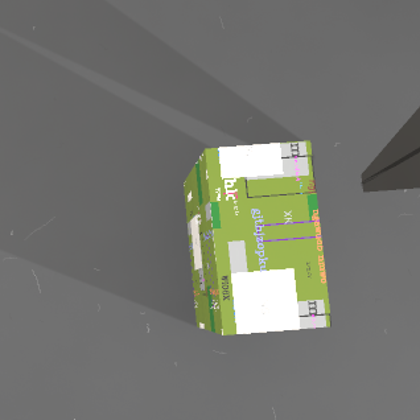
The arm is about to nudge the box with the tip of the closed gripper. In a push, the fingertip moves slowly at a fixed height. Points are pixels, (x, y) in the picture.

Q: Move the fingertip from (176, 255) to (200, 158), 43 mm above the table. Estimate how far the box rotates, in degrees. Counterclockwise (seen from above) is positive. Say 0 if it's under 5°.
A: -11
